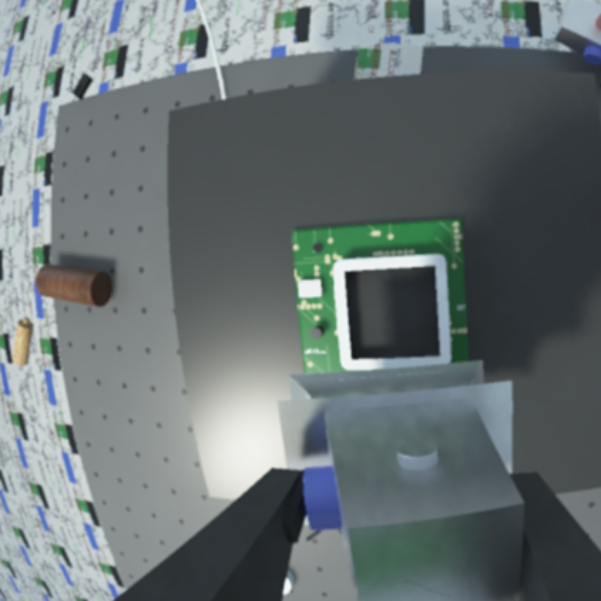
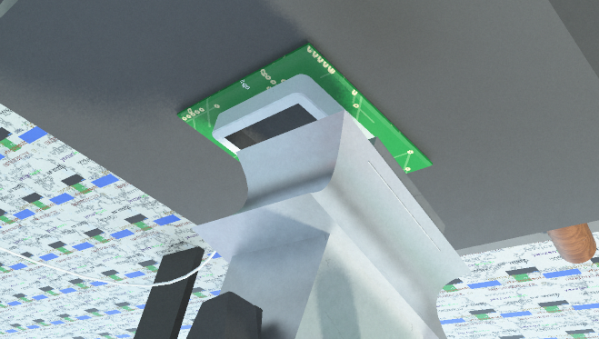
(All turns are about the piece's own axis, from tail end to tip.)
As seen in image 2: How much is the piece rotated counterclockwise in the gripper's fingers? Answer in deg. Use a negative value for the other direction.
2

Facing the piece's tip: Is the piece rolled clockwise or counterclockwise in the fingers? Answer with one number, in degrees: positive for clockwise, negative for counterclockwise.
2

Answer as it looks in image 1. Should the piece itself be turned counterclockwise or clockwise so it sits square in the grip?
Clockwise
